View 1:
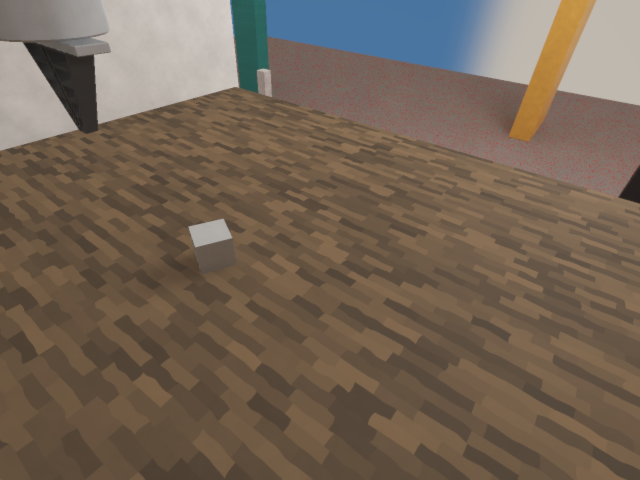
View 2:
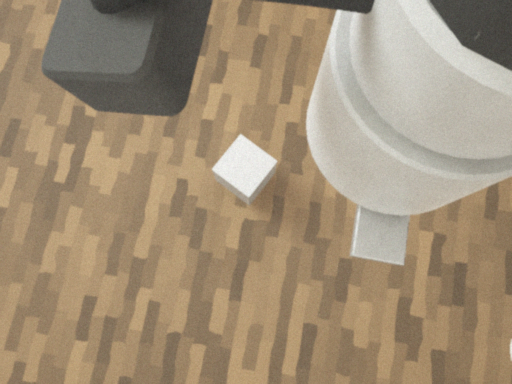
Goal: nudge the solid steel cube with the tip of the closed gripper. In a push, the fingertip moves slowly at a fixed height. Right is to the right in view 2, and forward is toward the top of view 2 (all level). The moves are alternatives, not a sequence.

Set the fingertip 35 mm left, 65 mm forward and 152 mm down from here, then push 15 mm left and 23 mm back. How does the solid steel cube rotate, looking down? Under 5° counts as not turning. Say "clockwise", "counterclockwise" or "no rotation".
clockwise

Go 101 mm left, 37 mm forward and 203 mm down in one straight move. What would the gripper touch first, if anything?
The solid steel cube

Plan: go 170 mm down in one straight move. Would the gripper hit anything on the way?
No.

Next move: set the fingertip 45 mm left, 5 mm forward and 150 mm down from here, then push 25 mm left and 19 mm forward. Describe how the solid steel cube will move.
It slides, and turns clockwise by about 15° (seen from above).

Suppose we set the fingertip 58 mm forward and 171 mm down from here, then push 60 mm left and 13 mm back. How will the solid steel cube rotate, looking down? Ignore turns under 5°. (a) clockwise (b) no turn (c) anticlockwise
a

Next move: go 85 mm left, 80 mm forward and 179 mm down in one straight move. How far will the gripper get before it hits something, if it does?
About 166 mm

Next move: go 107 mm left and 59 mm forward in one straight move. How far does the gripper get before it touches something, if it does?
All the way

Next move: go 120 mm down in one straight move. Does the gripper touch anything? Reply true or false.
false
